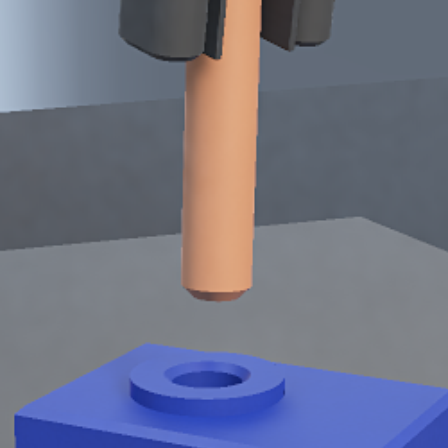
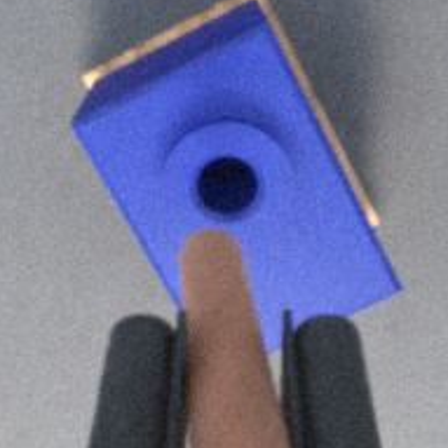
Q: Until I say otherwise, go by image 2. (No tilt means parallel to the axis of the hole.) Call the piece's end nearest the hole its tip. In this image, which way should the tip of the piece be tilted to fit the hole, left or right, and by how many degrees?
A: Right, 3 degrees

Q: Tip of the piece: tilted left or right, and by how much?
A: Left by 3°

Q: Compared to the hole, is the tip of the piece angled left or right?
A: Left.

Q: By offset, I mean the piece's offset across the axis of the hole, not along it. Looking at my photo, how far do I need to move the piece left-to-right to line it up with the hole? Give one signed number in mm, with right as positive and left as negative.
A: +3 mm

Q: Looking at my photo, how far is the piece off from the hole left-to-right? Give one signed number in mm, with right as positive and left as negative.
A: -3 mm

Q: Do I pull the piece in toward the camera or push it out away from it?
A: Pull it in toward the camera, 6 mm.

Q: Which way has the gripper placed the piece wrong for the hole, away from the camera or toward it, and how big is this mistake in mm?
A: Away from the camera, 6 mm.
